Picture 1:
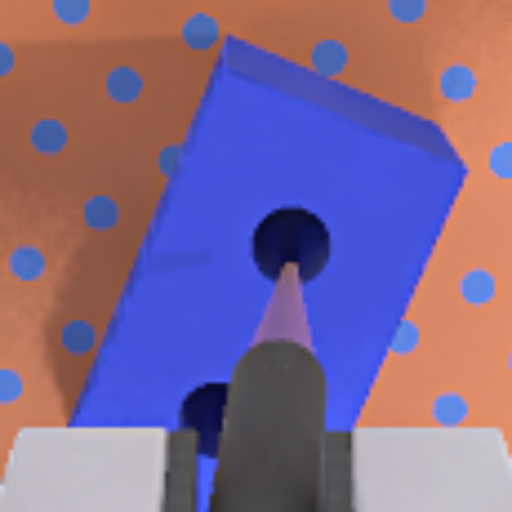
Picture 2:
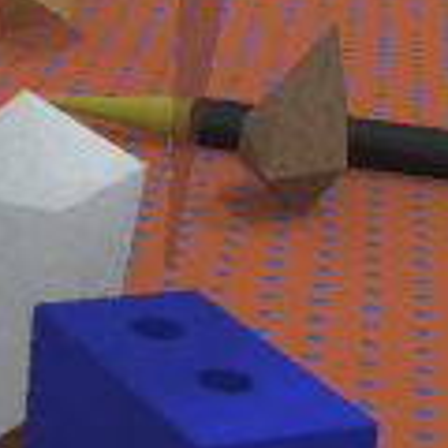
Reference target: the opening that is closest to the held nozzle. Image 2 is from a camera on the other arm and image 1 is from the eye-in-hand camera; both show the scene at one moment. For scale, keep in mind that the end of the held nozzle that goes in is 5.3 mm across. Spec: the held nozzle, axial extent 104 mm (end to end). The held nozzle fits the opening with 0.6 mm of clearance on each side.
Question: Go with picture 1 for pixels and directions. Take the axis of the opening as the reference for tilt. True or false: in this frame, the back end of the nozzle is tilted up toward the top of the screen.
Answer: False

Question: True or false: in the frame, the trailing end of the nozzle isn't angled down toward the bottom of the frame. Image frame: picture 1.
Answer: False

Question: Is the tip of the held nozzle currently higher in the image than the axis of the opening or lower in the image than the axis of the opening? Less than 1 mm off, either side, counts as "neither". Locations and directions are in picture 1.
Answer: neither

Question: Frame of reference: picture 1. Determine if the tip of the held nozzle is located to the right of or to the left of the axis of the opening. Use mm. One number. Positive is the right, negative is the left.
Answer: 0

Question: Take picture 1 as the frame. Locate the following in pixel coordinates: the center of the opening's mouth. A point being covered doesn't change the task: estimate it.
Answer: (291, 246)

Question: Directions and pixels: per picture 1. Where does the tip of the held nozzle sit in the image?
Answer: (290, 268)

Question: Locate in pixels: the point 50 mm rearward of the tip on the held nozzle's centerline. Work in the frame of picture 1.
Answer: (272, 447)

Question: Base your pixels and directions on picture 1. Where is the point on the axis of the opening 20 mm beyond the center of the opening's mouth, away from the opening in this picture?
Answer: (294, 288)

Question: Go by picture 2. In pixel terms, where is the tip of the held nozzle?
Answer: (168, 265)

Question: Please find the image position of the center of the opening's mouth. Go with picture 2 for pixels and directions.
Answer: (159, 328)

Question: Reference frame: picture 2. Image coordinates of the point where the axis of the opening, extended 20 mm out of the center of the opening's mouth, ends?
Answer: (176, 160)

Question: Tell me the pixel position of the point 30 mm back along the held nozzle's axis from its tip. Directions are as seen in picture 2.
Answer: (200, 4)

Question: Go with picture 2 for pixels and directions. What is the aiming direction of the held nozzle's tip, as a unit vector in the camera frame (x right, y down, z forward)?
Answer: [-0.08, 0.87, 0.49]

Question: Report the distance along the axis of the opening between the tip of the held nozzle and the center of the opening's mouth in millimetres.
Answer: 8 mm

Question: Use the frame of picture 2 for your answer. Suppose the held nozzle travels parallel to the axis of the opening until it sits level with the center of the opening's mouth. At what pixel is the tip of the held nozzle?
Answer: (161, 330)

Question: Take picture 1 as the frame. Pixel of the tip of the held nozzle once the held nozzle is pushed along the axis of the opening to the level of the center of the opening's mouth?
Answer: (289, 252)

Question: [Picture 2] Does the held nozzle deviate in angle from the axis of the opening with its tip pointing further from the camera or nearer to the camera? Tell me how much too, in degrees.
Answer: Further, 3.4°

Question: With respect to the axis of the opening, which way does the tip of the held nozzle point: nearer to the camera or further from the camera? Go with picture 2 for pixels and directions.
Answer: Further

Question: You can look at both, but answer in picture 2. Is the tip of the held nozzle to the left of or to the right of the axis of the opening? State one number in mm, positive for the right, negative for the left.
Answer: 0

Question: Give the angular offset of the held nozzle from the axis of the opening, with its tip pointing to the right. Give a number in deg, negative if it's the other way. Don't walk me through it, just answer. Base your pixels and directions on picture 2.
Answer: -1.1
